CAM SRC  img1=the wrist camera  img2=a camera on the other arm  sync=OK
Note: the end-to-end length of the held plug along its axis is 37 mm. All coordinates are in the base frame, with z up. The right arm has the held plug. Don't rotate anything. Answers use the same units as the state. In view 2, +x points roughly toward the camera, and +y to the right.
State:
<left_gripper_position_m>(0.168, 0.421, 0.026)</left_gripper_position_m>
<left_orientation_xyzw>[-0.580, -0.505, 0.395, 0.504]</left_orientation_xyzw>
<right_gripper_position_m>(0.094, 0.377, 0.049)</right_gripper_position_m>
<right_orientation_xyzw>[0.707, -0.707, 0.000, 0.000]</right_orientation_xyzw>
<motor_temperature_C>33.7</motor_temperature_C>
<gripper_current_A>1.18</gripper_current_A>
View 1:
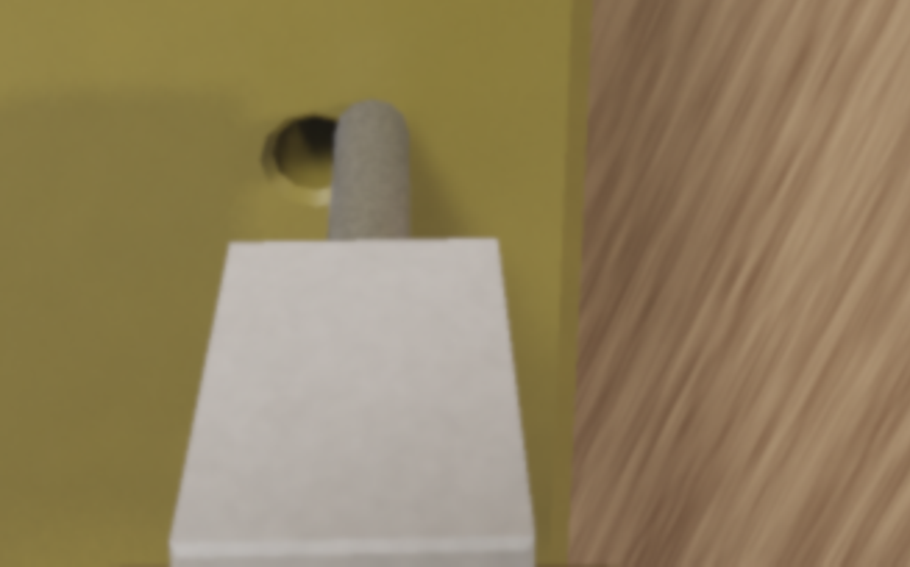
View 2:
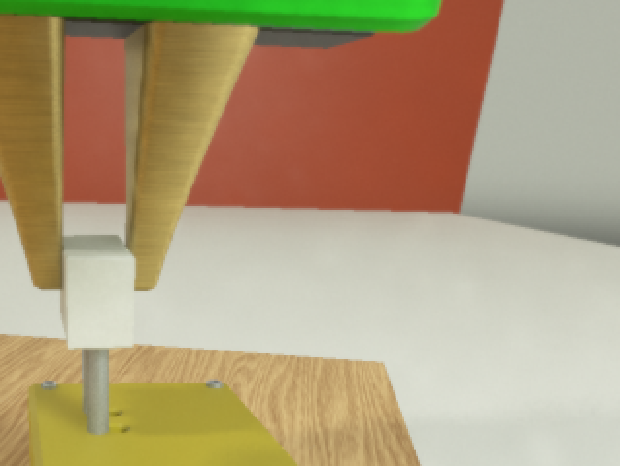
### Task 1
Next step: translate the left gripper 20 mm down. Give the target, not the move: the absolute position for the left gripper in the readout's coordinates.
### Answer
(0.168, 0.421, 0.006)
